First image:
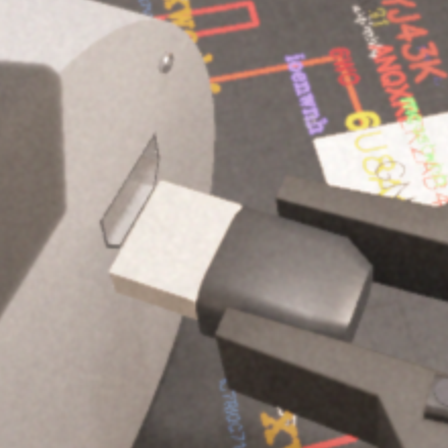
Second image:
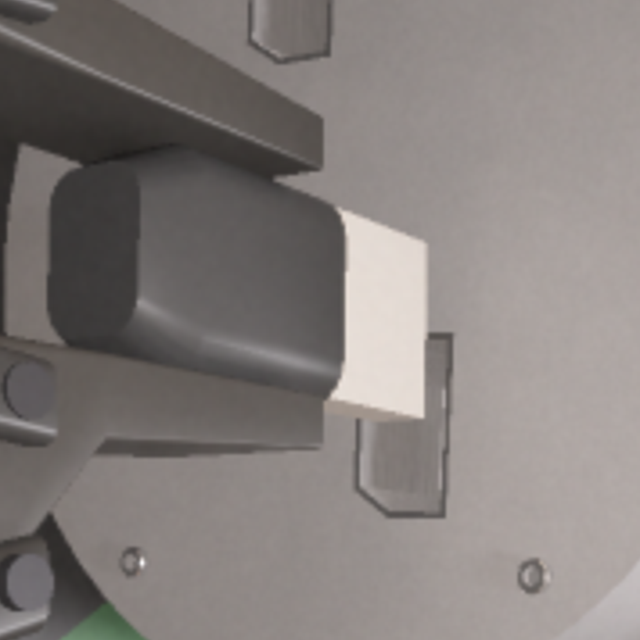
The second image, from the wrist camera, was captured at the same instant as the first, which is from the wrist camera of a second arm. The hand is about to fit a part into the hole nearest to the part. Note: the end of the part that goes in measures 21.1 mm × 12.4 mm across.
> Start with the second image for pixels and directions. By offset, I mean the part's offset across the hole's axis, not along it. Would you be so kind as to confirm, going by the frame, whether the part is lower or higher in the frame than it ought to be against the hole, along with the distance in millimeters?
Higher, 10.4 mm
